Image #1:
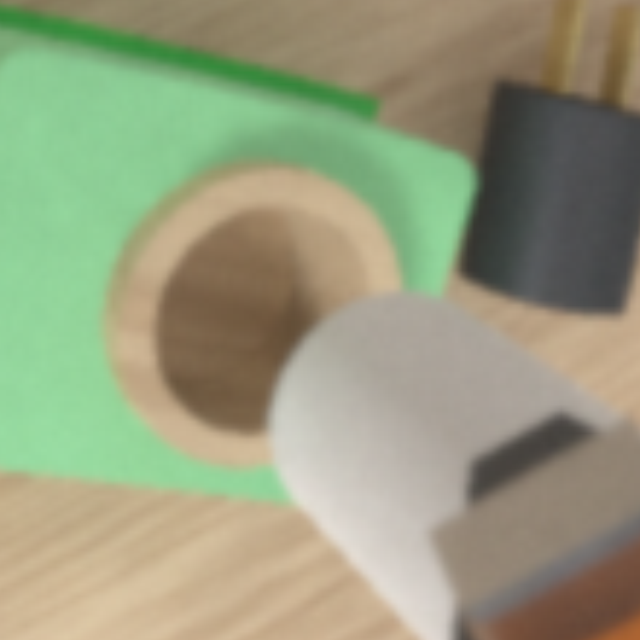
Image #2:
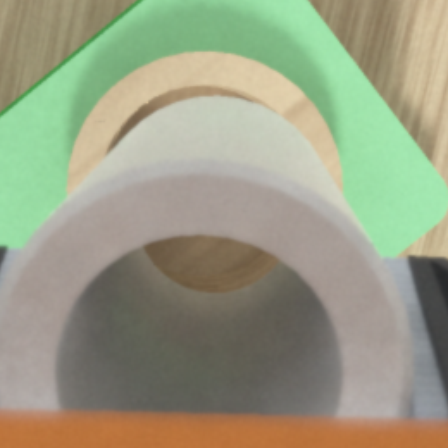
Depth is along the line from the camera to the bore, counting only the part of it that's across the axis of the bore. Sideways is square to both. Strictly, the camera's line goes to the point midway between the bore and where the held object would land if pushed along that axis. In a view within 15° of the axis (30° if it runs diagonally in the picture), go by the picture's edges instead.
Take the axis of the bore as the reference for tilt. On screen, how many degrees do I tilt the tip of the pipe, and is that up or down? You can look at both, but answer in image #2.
3°, down
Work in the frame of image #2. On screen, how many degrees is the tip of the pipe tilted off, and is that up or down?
3°, up
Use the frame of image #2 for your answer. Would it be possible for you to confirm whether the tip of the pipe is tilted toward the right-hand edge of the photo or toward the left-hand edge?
It is tilted toward the right-hand edge.
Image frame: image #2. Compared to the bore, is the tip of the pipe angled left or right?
Right.
